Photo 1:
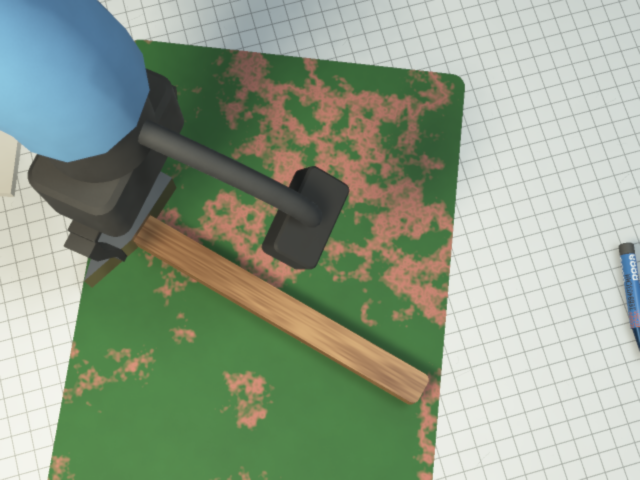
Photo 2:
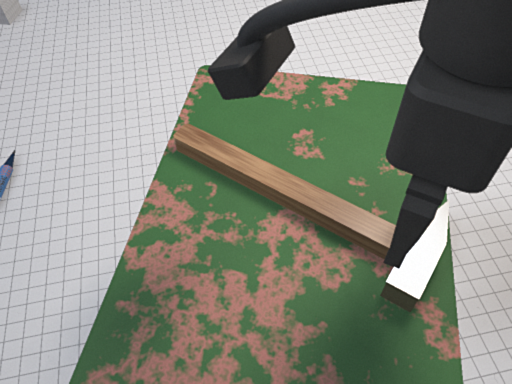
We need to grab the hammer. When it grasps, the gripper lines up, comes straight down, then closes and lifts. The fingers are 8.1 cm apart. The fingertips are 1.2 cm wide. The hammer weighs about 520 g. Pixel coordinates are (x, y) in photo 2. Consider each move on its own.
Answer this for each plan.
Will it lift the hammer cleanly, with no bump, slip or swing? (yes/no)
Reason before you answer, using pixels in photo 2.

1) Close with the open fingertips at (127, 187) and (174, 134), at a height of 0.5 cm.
Way in: clear.
Between the pads: nothing. They close 0.3 cm to the side of it.
Answer: no

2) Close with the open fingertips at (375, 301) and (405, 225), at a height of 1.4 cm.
Way in: clear.
The fingers overlap it by 1.3 cm from their tips.
Width at the pads: 5.9 cm
Once gripped, the pads press on it about 5° from head-on.
Weight: about 520 g
Center of mass: (397, 247), 1.6 cm horizontally from the middle of where it's gripped
The pads can hold that.
Answer: yes
